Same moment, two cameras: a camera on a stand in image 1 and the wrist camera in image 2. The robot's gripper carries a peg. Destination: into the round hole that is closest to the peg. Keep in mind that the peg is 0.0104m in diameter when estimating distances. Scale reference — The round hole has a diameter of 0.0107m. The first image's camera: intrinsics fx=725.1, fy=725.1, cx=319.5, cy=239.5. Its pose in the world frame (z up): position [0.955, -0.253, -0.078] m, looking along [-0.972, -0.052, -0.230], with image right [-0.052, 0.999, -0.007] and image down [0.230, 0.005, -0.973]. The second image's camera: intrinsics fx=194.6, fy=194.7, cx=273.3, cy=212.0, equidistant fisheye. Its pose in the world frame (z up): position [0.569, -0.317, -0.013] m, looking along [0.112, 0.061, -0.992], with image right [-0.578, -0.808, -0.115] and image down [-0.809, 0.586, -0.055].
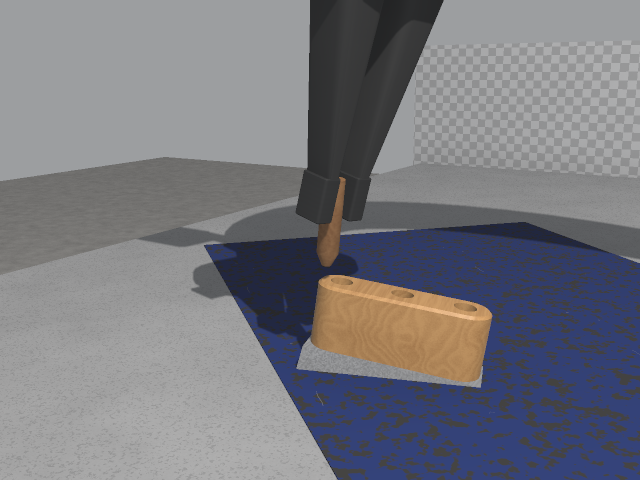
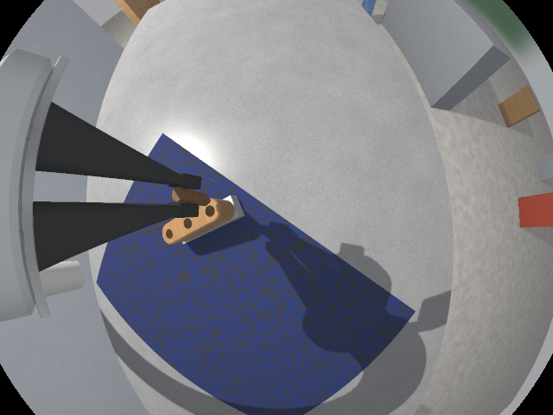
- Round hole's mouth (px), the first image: [341, 281]
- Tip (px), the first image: [326, 264]
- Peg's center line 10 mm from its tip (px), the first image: [328, 244]
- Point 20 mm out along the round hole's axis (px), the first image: [347, 241]
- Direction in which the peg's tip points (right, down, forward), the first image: [-0.08, 0.95, 0.32]
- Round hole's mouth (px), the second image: [209, 211]
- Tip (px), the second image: [208, 200]
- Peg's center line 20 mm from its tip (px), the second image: [195, 197]
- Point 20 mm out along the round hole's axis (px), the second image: [197, 211]
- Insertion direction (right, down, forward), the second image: [0.24, 0.00, 0.97]
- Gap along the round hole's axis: 8.5 mm
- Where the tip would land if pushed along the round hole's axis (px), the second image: [213, 201]
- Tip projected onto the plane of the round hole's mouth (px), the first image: [324, 281]

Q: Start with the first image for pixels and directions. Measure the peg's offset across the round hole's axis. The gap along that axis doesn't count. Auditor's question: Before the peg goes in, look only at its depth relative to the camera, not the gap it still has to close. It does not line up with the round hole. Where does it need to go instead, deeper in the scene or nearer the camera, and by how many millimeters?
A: Deeper in the scene, 4.8 mm

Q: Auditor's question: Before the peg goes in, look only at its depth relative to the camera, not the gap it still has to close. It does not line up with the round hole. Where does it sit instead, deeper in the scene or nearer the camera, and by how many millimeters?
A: Nearer the camera, 4.8 mm

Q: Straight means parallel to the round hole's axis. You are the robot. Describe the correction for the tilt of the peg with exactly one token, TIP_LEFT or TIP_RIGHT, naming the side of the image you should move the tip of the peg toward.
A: TIP_LEFT

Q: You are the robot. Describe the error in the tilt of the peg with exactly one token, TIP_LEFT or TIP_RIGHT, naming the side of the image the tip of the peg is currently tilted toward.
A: TIP_RIGHT

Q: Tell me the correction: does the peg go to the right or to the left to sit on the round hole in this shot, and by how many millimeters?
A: To the right, 8.3 millimeters

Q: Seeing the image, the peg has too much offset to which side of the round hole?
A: The left
